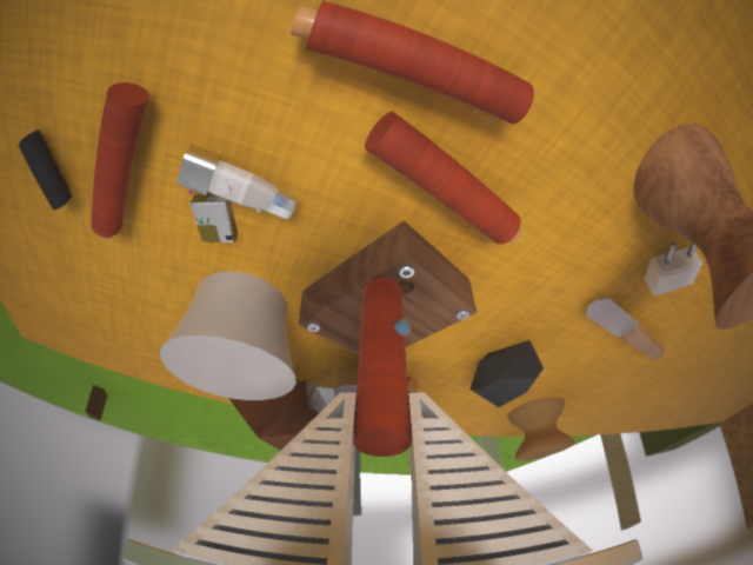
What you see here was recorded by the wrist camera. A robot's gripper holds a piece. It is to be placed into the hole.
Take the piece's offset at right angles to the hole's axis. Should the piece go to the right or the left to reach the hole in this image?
The right
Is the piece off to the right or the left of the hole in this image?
The left
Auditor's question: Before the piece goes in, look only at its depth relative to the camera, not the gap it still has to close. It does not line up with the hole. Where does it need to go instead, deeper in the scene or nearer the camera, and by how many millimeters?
Deeper in the scene, 4.7 mm
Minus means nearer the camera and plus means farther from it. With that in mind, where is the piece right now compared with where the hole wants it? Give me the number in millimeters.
-4.7 mm
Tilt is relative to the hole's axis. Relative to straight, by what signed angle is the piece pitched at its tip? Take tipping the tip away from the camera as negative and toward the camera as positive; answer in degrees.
-15°
